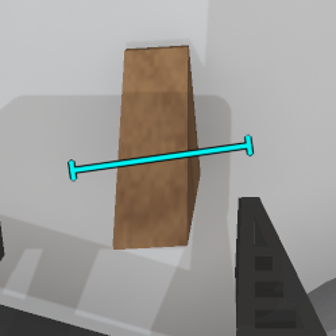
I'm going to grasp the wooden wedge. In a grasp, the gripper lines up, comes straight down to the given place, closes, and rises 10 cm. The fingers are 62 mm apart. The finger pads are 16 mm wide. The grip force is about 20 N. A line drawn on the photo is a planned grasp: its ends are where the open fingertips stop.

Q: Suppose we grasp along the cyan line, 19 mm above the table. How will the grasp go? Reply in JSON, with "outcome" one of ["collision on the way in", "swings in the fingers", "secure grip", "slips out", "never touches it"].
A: {"outcome": "secure grip"}
